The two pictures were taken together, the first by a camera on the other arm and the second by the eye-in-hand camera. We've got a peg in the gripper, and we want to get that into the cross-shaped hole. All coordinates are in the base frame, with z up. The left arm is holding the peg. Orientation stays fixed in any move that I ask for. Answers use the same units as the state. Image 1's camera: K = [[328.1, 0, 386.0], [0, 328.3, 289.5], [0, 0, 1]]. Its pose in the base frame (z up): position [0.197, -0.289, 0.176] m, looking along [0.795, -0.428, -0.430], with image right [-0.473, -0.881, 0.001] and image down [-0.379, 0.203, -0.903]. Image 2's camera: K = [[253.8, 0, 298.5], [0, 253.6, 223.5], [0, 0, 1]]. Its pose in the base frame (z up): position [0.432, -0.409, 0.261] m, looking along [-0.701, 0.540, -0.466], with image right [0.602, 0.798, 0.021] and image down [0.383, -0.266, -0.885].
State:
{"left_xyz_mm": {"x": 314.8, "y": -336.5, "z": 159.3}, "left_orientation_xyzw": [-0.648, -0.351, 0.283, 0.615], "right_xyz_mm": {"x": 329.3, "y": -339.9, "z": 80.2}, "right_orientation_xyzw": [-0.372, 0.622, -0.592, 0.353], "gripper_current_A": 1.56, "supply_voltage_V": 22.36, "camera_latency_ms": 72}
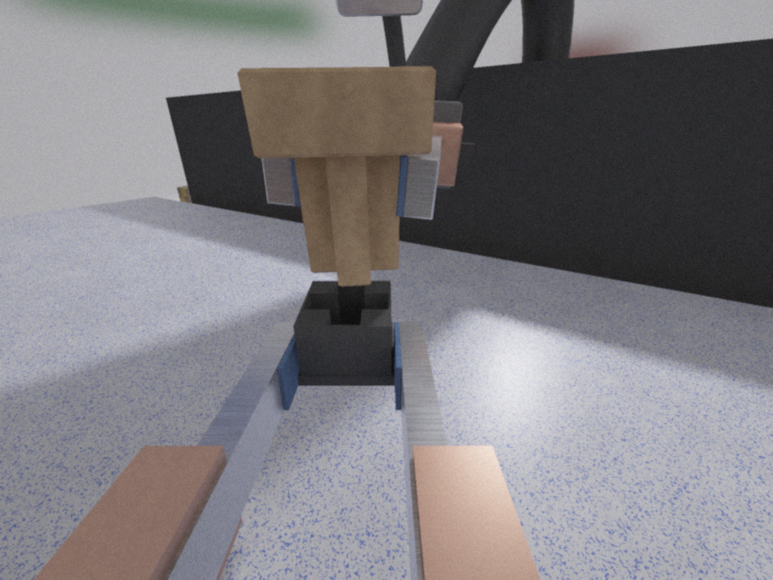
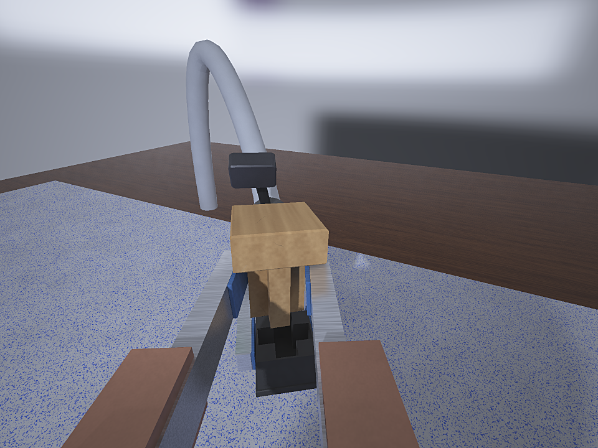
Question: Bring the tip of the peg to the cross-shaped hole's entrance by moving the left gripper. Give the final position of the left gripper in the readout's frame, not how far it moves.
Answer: {"x": 321.5, "y": -334.5, "z": 139.5}
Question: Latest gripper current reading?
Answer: 1.56 A
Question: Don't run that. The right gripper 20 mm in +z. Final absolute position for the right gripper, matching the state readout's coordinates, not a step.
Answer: {"x": 329.3, "y": -339.9, "z": 100.2}
